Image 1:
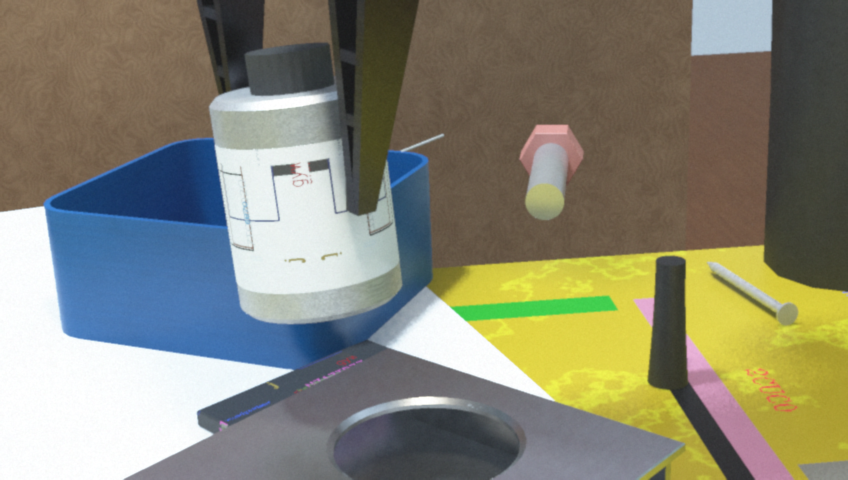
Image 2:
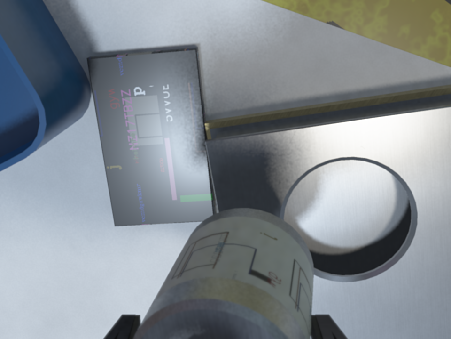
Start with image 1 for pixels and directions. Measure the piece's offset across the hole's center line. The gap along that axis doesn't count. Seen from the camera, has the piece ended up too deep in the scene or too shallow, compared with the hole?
Too deep
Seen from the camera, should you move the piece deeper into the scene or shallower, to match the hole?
Shallower
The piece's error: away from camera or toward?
Away from the camera.
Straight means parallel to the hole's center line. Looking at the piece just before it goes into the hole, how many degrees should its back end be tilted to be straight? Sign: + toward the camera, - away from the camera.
+5°
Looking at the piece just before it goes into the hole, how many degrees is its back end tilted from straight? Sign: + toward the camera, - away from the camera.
-5°
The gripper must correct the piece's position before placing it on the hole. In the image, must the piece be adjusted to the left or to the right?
To the right
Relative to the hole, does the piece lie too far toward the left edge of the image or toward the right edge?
It lies too far toward the left edge.
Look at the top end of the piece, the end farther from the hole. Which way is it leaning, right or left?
Left
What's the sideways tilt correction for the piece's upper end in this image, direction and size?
Right, 4°
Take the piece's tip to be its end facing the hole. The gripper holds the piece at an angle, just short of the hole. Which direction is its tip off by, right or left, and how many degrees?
Right, 4 degrees
